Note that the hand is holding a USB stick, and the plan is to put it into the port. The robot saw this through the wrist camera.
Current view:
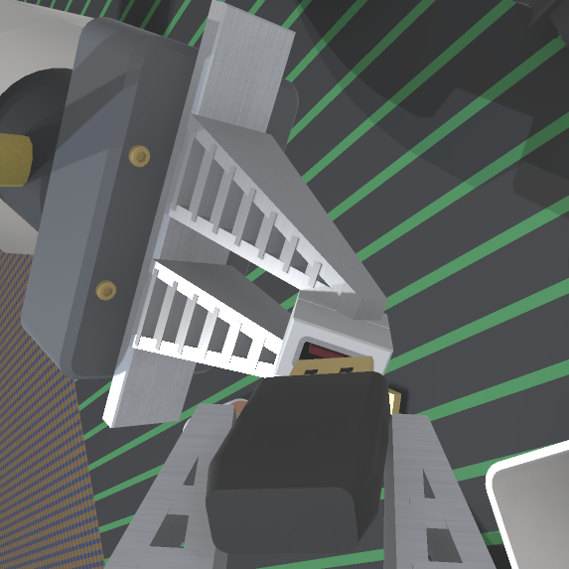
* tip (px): (335, 371)
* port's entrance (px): (332, 363)
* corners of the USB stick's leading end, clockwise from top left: (296, 359), (372, 355), (375, 382), (299, 386)
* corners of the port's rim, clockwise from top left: (305, 340), (369, 362), (360, 385), (296, 364)
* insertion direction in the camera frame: [0.05, -0.31, 0.95]
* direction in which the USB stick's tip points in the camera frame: [0.16, -0.32, 0.93]
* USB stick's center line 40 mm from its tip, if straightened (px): (328, 511)
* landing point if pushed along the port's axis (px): (337, 333)
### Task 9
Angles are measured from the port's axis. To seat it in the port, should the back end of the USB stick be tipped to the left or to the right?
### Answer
right
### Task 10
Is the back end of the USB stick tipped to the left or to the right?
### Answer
left
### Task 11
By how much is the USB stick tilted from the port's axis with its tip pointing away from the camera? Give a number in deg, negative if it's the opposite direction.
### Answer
-1.0
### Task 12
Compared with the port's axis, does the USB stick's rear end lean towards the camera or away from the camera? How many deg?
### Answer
away, 1.0°
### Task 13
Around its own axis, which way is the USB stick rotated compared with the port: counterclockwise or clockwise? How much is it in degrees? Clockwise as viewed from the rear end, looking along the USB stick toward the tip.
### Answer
counterclockwise, 25.4°
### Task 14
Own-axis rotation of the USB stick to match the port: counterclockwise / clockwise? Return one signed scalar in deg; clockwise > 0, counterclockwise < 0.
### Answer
+25.4
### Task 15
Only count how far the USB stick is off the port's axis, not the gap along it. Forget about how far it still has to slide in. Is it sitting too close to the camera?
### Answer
Yes
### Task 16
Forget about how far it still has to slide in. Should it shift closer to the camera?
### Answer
No
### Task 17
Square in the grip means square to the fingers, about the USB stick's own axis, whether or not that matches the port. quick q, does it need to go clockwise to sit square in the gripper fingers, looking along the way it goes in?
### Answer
yes
